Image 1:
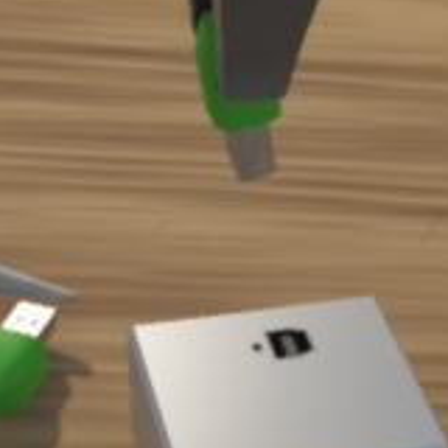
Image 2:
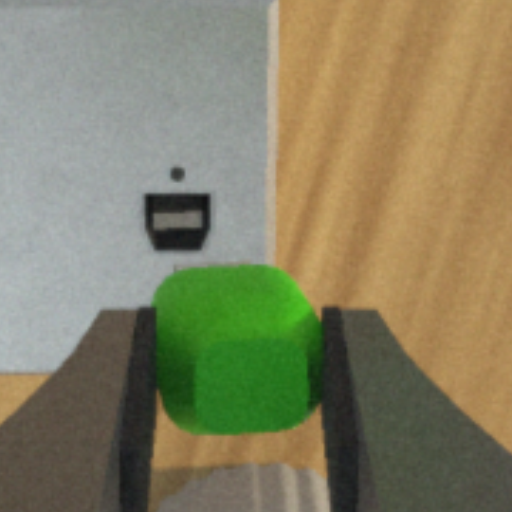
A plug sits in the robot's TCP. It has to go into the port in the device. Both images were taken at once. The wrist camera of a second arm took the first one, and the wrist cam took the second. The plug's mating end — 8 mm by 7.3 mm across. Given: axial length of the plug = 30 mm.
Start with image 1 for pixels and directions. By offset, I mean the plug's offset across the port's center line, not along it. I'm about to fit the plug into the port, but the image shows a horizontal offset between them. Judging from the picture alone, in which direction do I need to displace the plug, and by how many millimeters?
Right, 7.9 mm.

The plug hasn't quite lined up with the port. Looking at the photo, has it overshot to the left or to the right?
It has overshot to the left.

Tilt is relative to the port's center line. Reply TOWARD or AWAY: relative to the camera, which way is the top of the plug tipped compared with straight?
AWAY

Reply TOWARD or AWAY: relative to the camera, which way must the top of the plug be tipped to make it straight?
TOWARD

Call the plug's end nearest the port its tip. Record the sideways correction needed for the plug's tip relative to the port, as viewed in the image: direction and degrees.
Left, 10°

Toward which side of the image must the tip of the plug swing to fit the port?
Left

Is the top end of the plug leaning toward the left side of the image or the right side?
Left side

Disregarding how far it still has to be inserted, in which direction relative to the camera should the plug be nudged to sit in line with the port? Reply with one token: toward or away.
toward

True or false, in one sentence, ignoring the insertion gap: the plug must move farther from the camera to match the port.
False, it must not move farther from the camera.
